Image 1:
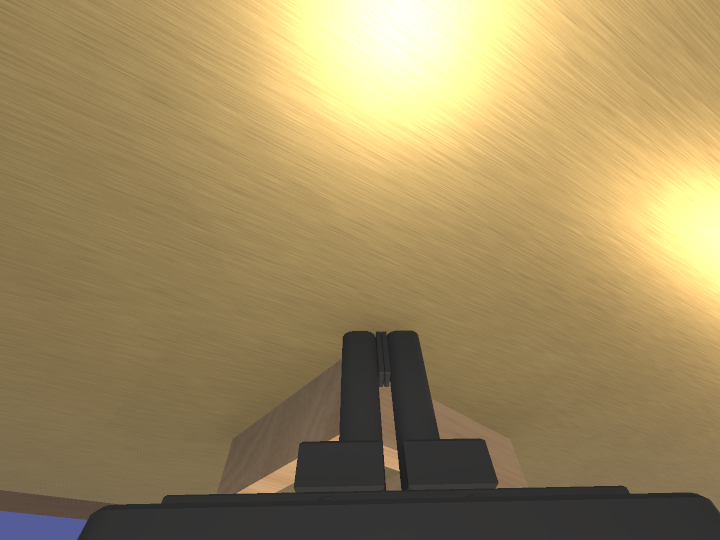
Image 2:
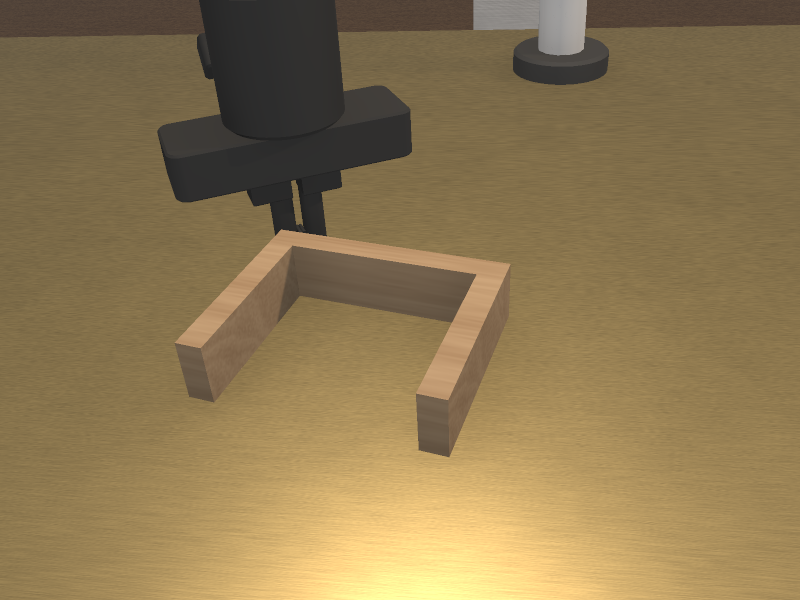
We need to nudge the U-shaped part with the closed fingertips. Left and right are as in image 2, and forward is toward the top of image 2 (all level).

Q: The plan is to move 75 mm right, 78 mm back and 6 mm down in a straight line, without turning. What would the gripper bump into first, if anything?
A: The U-shaped part
